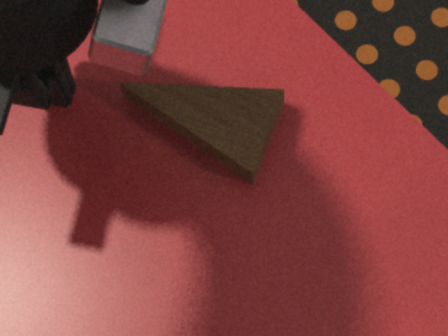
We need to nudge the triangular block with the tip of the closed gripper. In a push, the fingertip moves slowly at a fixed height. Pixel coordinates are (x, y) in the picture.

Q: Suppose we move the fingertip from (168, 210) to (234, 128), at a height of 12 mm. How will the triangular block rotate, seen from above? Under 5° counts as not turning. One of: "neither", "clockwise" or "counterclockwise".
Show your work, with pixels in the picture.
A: In the picture, it goes mostly up.
The center of mass is at (219, 121).
The push's line passes right of the center of mass.
Pushing up, right of the center of mass, turns it counterclockwise.
Answer: counterclockwise
